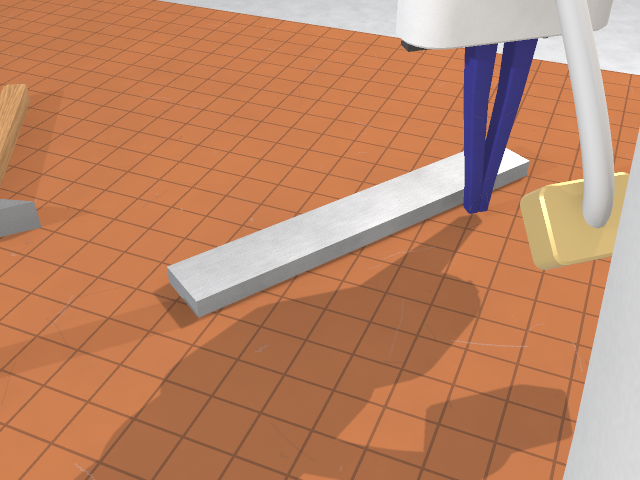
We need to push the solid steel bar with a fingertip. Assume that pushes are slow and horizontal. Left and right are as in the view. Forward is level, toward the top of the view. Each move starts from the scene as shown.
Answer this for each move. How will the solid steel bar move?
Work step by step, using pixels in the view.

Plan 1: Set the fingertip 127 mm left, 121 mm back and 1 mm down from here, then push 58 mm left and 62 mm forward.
Center of mass: (366, 216)
Path: (283, 331) to (195, 261)
Looking along the push, its line passes 114 mm left of the center of mass.
Pushing on the left turns it clockwise.
Answer: It slides, and turns clockwise by about 15° (seen from above).

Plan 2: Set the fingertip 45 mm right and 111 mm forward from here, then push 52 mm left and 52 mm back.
Center of mass: (366, 216)
Path: (507, 131) to (452, 164)
The line of the push goes through the center of mass.
That leaves almost no lever to turn it.
Answer: It slides along with almost no turn.
